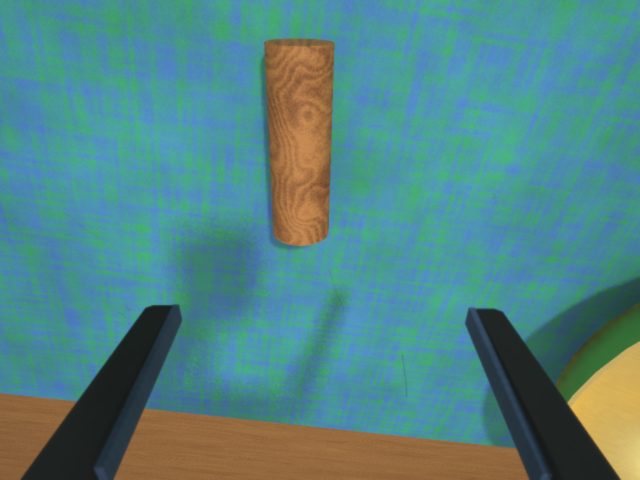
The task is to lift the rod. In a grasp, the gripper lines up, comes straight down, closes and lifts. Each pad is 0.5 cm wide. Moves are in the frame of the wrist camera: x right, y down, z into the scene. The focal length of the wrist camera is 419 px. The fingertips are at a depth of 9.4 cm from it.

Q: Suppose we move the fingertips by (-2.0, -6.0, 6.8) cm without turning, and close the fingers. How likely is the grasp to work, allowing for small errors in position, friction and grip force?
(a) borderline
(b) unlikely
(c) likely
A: c

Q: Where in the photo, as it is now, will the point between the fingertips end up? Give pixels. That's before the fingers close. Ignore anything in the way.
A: (269, 125)

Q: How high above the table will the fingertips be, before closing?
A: 1.3 cm

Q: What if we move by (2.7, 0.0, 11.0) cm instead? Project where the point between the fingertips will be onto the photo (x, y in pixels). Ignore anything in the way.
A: (376, 273)

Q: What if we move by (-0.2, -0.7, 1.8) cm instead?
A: (314, 275)

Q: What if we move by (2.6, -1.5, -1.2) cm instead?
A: (456, 246)

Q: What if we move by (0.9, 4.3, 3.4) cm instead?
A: (350, 434)

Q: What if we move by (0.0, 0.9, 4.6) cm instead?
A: (322, 316)

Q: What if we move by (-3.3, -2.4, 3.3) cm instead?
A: (214, 216)

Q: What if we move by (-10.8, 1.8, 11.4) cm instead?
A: (104, 309)

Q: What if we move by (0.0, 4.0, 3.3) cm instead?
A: (322, 424)
